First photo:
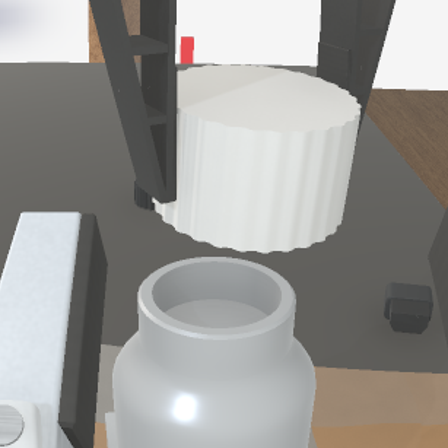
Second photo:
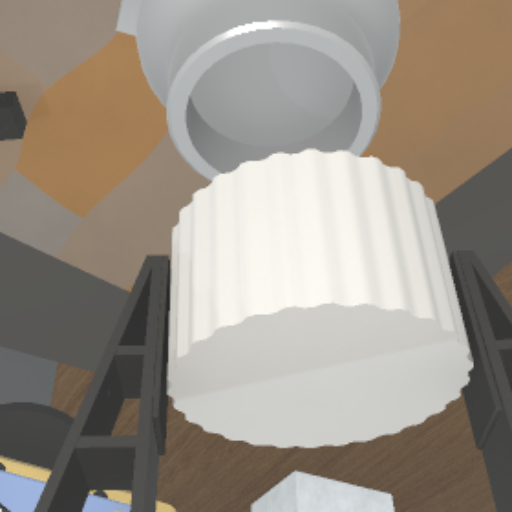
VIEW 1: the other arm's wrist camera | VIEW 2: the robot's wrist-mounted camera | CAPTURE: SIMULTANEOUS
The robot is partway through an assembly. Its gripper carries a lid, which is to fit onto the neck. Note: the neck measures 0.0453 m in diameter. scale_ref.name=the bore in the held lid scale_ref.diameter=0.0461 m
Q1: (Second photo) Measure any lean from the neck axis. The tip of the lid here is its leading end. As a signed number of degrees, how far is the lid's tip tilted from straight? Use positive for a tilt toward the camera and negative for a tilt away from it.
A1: +5°
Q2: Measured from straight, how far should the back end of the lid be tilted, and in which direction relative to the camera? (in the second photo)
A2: 5°, toward the camera
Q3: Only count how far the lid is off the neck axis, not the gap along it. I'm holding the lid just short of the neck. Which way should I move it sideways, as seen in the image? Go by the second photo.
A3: Left.
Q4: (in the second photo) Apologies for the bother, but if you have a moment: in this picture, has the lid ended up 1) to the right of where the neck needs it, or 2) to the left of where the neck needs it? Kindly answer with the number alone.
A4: 1
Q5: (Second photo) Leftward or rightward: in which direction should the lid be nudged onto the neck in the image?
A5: Leftward
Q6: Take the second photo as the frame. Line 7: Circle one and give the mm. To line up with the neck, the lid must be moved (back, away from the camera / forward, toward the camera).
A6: Forward, toward the camera, 7.1 mm
